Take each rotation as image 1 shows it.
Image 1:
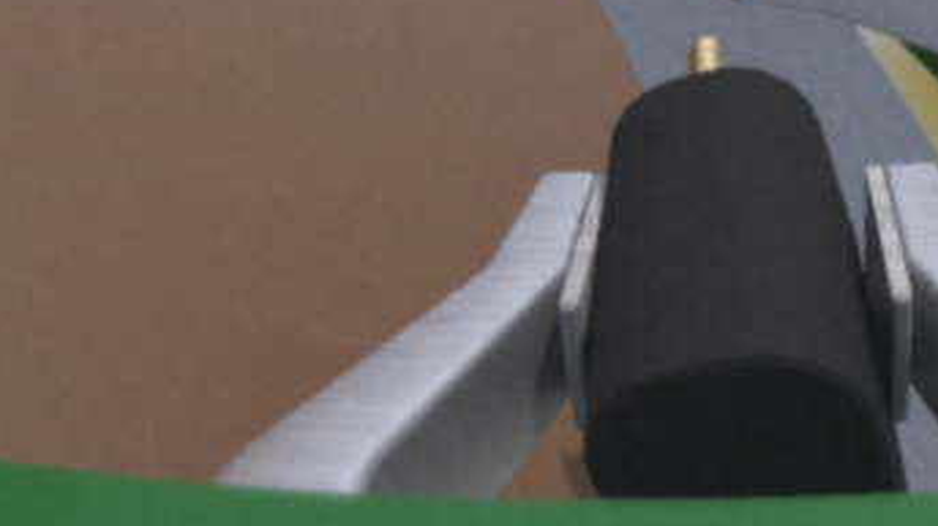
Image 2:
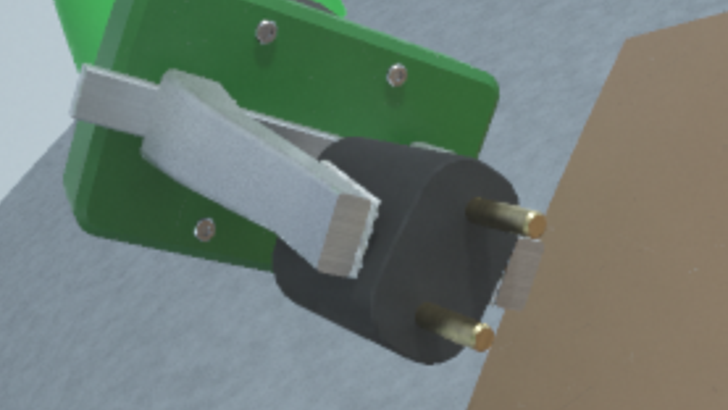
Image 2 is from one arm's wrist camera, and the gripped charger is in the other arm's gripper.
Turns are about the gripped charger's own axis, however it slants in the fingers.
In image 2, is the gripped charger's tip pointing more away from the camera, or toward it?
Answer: Toward
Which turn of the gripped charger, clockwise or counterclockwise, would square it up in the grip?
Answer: Clockwise
